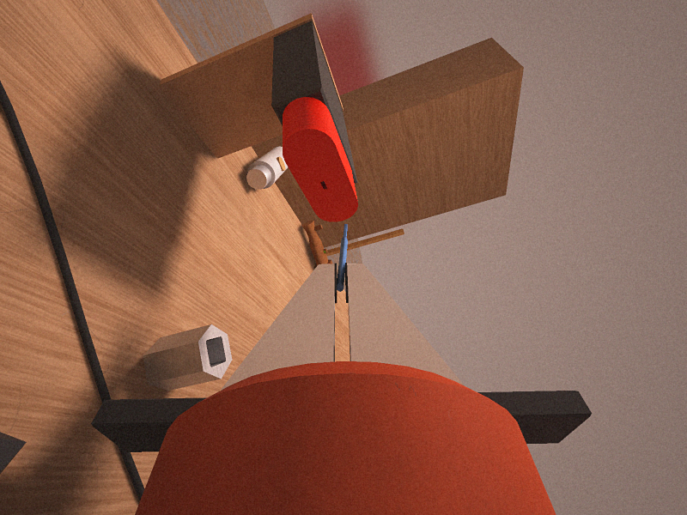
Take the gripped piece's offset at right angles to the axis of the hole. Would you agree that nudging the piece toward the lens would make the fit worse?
No
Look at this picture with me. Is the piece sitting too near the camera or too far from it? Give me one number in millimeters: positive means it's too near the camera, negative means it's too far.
-13 mm
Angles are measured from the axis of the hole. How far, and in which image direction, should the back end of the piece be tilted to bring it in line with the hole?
12° to the right
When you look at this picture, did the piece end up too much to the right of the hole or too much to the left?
right
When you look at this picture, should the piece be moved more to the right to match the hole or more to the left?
left
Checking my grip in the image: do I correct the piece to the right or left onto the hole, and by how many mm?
Left, 6 mm
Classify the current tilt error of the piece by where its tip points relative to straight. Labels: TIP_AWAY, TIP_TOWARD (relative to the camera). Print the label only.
TIP_TOWARD
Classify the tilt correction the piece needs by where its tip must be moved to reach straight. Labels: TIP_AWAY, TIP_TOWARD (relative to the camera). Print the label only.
TIP_AWAY
